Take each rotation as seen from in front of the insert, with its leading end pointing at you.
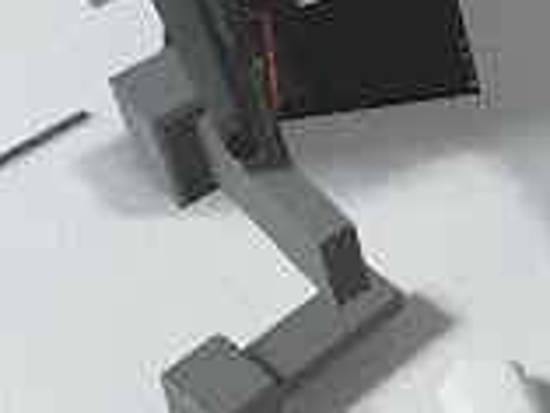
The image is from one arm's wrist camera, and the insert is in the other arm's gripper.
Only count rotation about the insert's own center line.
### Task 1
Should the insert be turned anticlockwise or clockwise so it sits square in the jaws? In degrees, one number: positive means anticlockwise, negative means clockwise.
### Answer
10
